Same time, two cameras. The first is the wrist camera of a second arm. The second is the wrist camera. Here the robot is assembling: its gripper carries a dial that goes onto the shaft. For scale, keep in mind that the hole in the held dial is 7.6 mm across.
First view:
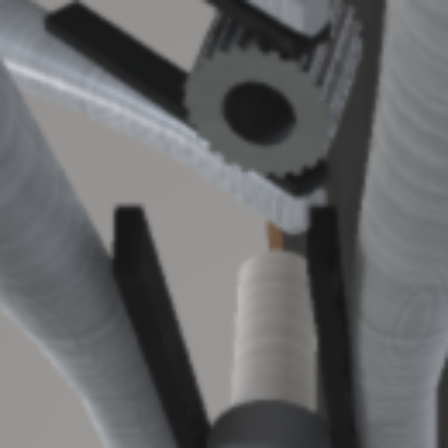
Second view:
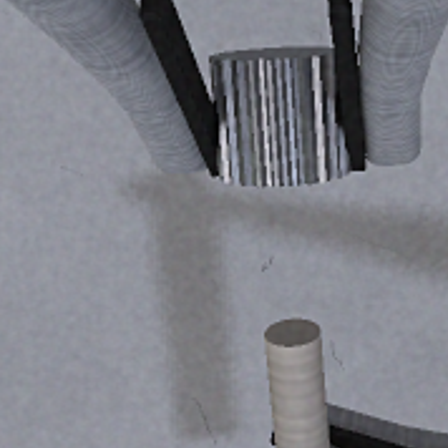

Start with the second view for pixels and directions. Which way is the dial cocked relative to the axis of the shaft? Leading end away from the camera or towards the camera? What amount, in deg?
11 degrees towards
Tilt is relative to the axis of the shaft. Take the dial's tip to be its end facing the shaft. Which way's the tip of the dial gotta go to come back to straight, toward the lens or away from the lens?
Away
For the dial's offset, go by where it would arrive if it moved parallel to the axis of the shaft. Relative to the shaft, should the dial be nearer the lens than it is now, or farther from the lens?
Farther
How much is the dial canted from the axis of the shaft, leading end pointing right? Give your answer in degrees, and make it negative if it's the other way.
-1
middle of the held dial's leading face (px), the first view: [258, 114]
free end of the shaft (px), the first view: [278, 280]
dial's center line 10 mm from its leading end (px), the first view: [281, 54]
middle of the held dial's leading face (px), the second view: [285, 174]
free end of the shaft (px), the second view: [292, 332]
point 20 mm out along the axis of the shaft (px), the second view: [279, 187]
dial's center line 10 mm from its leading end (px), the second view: [279, 88]
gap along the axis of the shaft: 23 mm
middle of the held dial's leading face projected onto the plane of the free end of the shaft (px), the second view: [299, 342]
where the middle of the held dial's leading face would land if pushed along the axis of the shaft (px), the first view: [250, 271]
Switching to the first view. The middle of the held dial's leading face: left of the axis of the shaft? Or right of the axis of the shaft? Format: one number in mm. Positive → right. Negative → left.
-3
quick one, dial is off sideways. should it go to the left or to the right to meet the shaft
to the right
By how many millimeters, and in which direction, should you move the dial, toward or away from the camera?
1 mm away from the camera
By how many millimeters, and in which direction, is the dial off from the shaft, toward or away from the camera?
1 mm toward the camera
